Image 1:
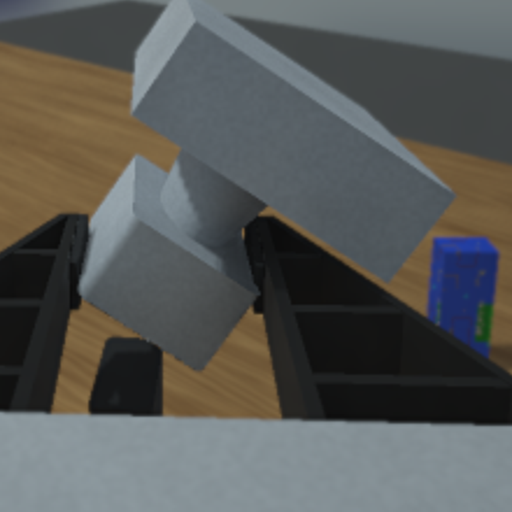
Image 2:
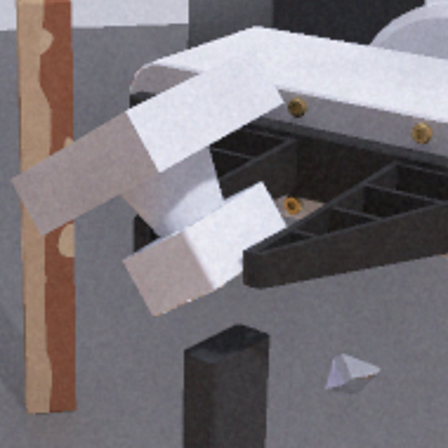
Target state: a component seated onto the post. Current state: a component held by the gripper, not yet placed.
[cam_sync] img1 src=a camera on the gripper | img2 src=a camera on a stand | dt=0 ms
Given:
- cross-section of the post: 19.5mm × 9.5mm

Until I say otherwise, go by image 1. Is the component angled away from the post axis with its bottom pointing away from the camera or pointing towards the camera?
Towards
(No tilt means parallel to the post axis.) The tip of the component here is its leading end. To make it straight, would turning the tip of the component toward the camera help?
No
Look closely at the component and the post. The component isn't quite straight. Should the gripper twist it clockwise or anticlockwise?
clockwise
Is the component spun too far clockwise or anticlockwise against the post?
anticlockwise
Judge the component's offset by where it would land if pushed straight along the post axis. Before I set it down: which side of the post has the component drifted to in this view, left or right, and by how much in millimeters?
Right, 2.0 millimeters
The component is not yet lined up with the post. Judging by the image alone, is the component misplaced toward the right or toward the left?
Toward the right
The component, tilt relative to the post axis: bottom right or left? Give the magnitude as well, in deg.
Left, 34°
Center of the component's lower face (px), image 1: (140, 288)
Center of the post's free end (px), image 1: (127, 371)
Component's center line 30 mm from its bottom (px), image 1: (256, 127)
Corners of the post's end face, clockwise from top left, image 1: (106, 335), (164, 339), (152, 412), (87, 407)
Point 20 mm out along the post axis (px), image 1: (126, 252)
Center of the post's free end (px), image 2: (227, 343)
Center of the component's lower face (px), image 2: (223, 276)
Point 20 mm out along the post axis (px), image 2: (229, 256)
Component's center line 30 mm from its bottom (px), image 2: (155, 152)
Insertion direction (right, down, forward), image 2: [-0.01, 0.94, 0.35]
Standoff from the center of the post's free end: 14.6 mm
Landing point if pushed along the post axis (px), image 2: (222, 339)
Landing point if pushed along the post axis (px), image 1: (140, 375)
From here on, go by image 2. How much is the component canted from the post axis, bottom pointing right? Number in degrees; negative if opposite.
30
